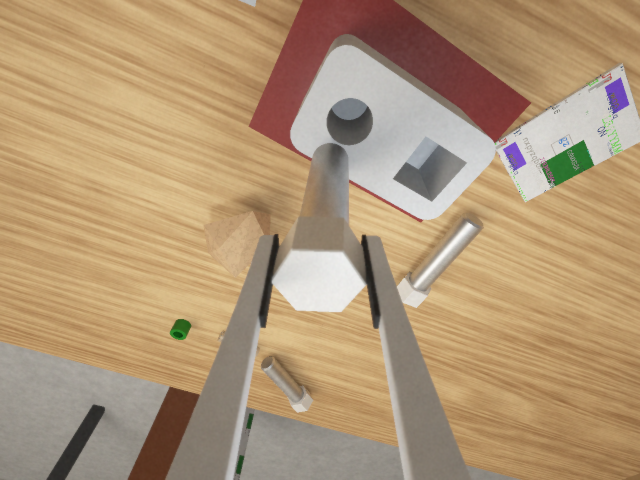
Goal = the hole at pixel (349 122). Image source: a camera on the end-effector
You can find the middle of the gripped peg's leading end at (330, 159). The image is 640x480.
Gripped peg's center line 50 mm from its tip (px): (325, 203)
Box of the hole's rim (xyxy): [326, 98, 373, 145]
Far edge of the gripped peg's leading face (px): (329, 173)
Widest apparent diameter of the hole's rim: 48 px
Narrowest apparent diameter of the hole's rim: 46 px
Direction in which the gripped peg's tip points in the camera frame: [0.07, -0.59, 0.80]
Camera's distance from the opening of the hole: 19.1 cm
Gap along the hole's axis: 1.4 mm
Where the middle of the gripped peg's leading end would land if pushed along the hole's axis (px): (330, 158)
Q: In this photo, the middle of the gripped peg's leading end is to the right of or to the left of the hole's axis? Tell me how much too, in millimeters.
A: Left, 9.6 mm
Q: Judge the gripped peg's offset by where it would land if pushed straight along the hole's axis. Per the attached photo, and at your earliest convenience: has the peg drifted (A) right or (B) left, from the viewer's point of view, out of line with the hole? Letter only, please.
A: B
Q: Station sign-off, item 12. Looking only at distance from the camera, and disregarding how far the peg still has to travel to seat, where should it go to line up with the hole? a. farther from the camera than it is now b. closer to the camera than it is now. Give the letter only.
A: b
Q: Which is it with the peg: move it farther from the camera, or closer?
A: Move it closer to the camera, 20.8 mm.
